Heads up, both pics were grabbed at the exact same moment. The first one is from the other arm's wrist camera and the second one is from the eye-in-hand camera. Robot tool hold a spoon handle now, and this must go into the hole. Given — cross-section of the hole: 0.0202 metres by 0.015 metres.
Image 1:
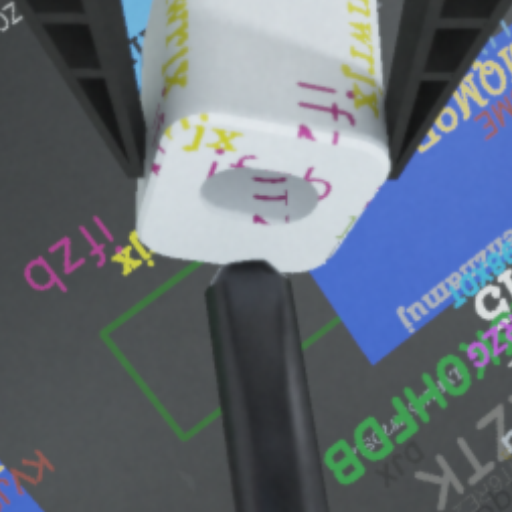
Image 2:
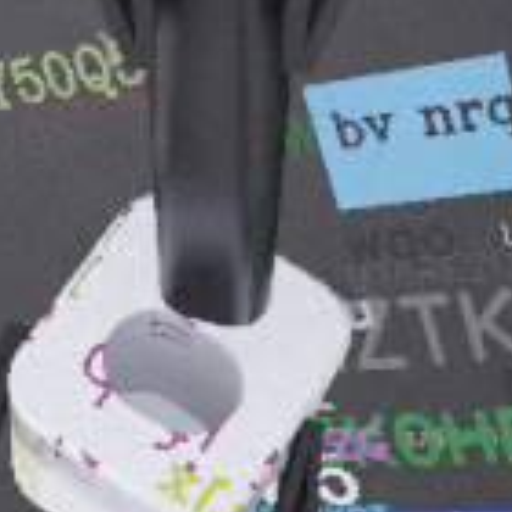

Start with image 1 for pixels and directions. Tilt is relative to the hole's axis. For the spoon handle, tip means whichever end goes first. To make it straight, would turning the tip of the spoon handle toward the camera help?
No
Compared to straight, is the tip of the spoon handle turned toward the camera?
Yes
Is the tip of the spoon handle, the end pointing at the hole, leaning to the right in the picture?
No
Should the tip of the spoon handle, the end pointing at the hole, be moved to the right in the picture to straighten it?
Yes
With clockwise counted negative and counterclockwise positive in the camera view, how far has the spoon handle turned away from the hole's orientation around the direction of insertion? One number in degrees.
+18°
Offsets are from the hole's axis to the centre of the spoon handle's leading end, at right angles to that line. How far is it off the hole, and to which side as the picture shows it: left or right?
3 mm to the left
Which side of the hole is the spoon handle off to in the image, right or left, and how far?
Left, 3 mm
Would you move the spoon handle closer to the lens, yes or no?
Yes
